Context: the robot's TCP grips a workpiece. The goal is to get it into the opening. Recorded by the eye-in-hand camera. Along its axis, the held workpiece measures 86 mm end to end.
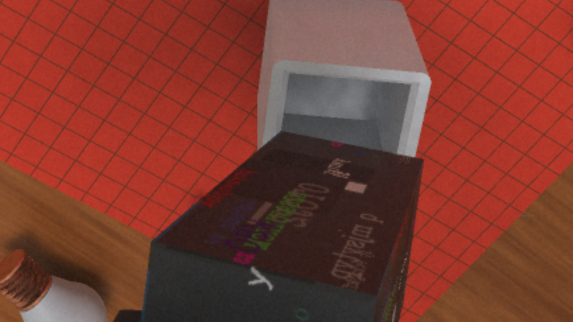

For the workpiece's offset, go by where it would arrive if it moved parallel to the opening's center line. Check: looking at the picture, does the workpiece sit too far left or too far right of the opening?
Too far left
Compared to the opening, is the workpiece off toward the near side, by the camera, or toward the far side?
Toward the near side, 8.8 mm.
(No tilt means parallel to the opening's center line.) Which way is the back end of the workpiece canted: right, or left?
It's canted left.
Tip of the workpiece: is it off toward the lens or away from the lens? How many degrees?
Away from the lens, 23.9°
